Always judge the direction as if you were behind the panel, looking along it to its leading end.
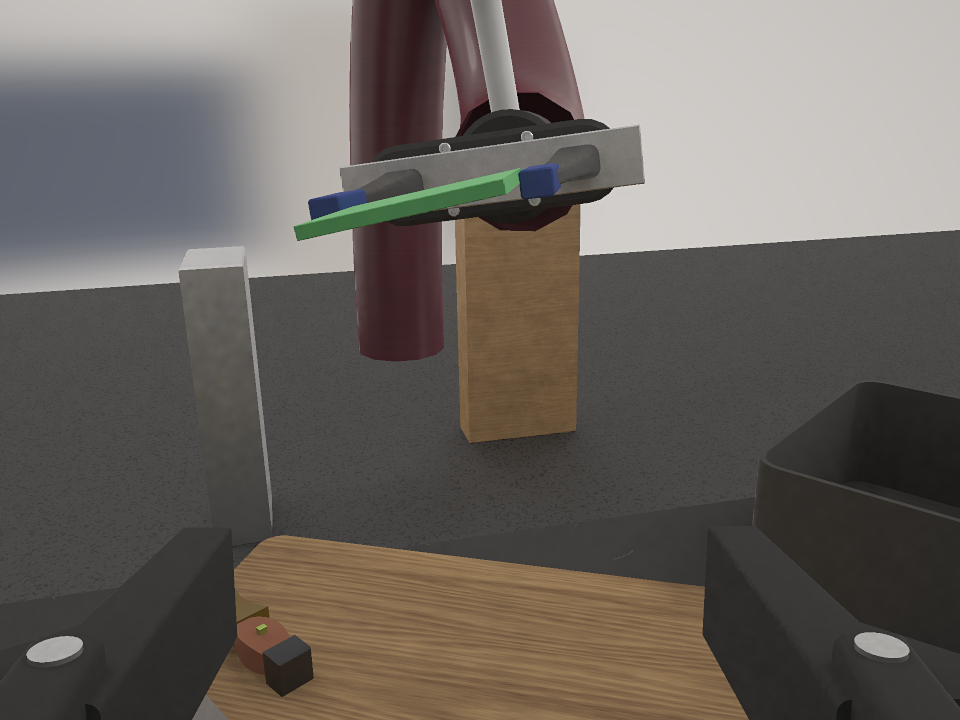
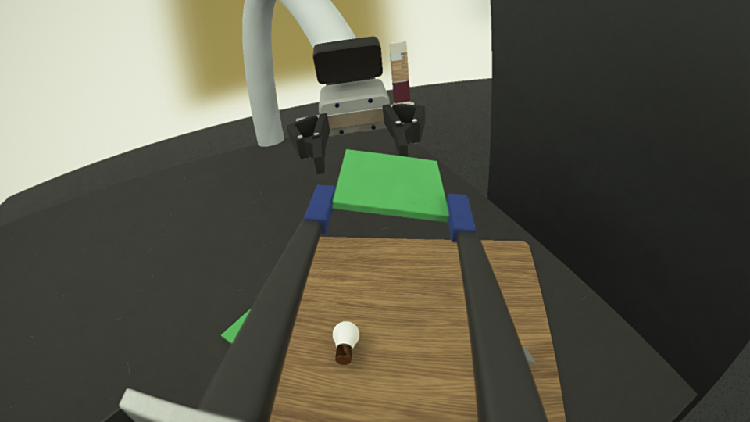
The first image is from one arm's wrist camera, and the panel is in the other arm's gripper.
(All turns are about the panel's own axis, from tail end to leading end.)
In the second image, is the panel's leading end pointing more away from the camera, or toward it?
Away
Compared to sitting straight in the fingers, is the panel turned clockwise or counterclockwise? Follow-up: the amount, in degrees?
Clockwise, 5°
